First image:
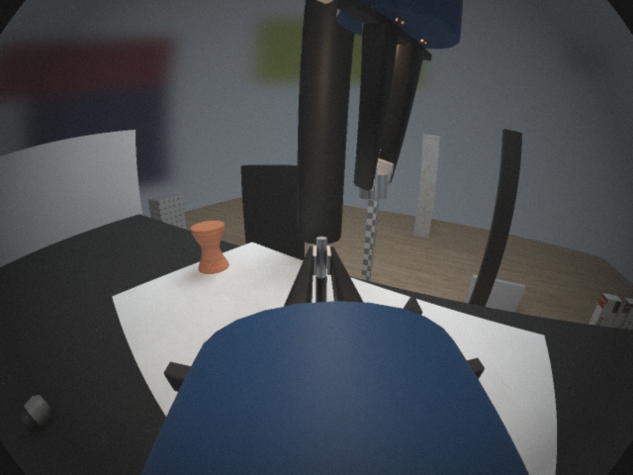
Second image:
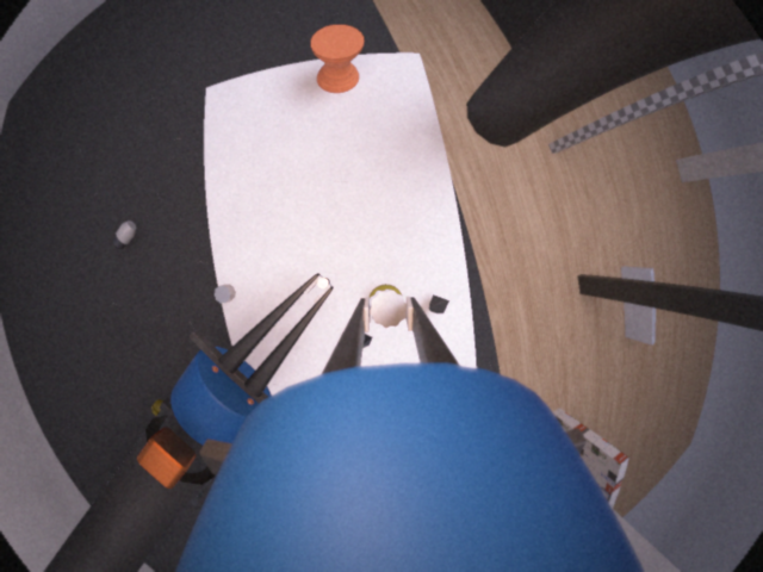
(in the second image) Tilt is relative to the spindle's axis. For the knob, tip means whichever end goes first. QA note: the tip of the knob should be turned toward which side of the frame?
Left
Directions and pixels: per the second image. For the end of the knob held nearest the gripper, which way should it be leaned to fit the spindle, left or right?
right
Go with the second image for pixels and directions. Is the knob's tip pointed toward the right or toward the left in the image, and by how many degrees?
Toward the right, 3°
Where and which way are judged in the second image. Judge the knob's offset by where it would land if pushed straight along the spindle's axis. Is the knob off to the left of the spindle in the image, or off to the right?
It's off to the right.
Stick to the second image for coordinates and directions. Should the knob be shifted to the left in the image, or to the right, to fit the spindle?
It should be shifted to the left.
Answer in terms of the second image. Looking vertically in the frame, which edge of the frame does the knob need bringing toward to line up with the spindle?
The top edge
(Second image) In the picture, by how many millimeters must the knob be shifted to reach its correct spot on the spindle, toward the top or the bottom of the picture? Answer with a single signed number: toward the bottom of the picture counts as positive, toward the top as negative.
-13.0 mm
